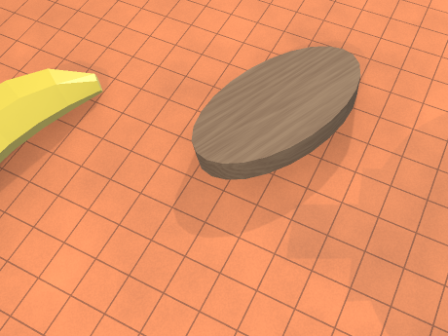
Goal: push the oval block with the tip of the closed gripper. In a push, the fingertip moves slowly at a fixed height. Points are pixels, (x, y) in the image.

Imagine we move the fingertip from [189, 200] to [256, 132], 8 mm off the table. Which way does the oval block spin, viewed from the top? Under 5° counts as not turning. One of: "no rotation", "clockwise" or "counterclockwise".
no rotation
